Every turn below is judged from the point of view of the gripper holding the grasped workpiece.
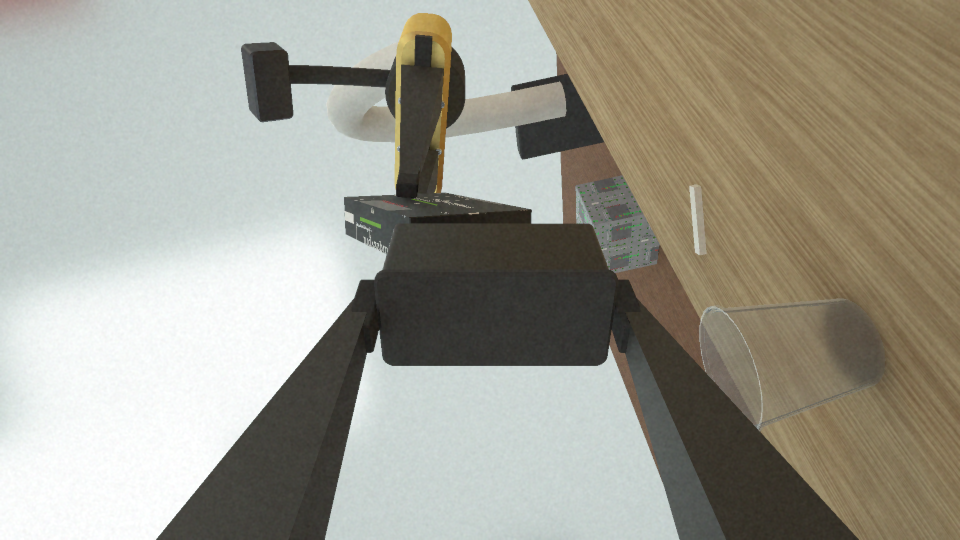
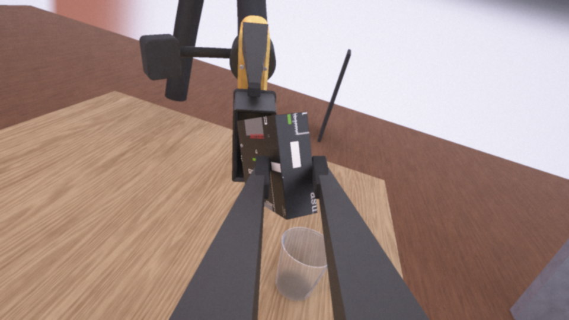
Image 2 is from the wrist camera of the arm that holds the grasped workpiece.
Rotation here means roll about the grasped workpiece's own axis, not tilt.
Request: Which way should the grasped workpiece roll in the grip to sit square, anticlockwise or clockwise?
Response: Clockwise
